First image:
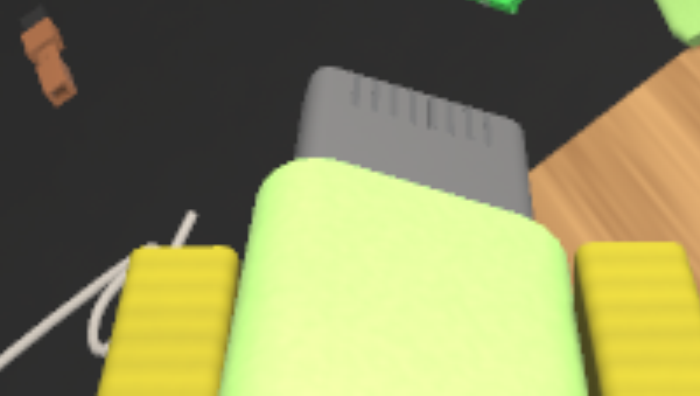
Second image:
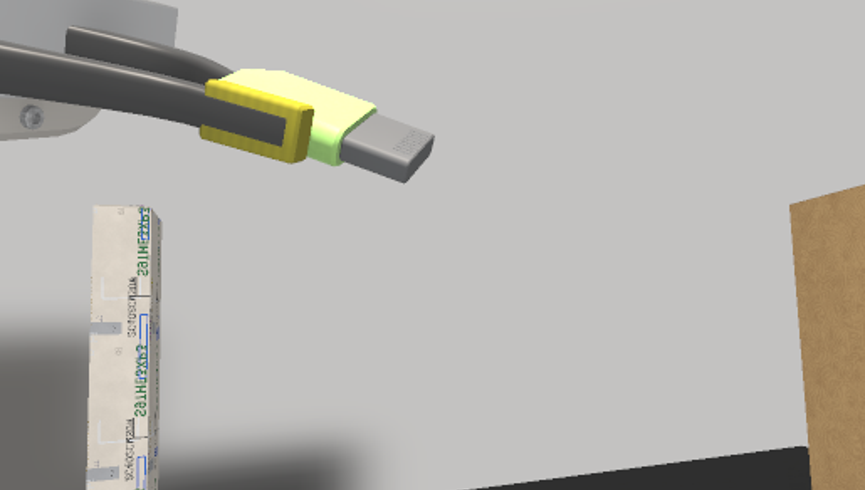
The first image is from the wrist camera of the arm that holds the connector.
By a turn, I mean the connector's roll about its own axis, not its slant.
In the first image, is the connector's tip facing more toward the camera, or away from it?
away

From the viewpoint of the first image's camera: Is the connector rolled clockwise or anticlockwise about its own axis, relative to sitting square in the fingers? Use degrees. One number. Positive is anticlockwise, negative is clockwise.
-18

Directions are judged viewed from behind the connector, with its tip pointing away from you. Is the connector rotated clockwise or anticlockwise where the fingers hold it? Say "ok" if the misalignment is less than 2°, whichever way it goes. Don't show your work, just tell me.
clockwise

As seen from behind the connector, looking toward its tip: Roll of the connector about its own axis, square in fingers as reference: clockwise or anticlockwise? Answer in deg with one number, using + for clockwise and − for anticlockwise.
18
